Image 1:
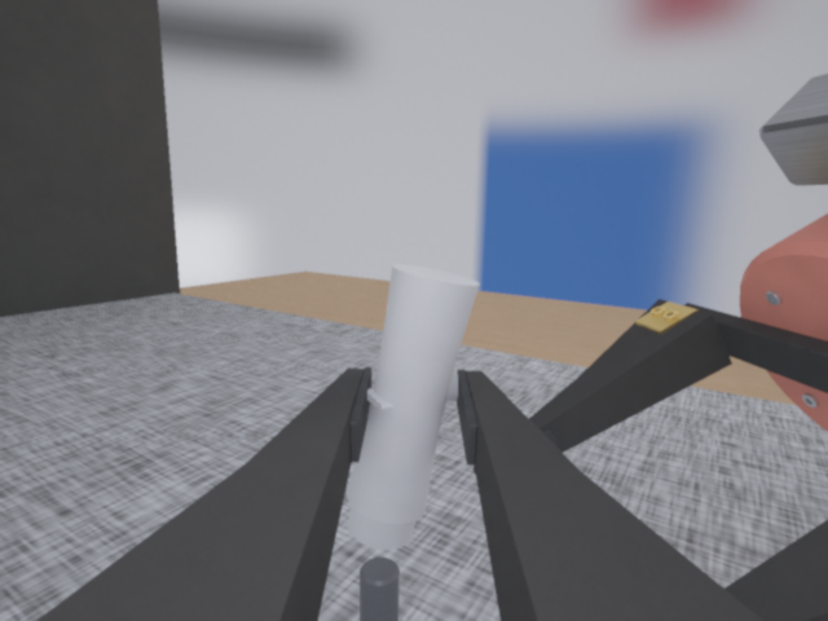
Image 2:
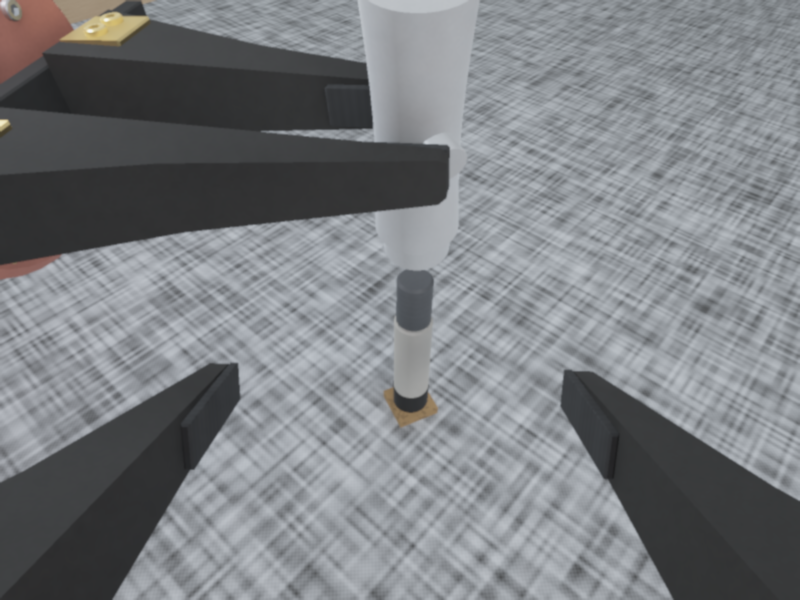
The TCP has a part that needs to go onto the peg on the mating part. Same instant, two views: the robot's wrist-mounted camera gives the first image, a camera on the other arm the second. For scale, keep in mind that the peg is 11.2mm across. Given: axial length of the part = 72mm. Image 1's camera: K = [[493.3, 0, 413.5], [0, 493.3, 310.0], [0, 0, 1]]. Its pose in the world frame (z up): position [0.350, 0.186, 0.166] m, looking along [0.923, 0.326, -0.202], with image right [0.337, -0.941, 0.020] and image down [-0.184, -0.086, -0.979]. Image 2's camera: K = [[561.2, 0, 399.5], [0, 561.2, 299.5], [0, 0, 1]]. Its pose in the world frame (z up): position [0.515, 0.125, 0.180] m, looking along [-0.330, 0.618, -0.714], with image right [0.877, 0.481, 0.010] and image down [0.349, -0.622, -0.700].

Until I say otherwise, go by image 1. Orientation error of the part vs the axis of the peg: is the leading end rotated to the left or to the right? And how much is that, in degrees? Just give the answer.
11° left
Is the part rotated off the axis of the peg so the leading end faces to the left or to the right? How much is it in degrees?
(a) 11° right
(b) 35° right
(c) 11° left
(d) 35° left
c
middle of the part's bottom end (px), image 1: (380, 527)
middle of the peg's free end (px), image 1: (379, 568)
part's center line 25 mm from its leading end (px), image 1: (398, 446)
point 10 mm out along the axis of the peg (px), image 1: (379, 537)
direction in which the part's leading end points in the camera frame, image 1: [-0.21, 0.96, 0.20]
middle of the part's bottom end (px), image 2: (416, 245)
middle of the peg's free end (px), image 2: (415, 278)
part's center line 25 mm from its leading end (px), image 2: (417, 179)
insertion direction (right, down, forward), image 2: [-0.01, 0.70, 0.71]
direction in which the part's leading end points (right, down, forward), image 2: [0.02, 0.56, 0.83]
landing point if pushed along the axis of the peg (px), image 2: (415, 278)
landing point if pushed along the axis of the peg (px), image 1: (379, 568)
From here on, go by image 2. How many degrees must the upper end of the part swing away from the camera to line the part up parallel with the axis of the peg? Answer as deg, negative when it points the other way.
11
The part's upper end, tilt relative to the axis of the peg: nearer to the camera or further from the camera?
nearer
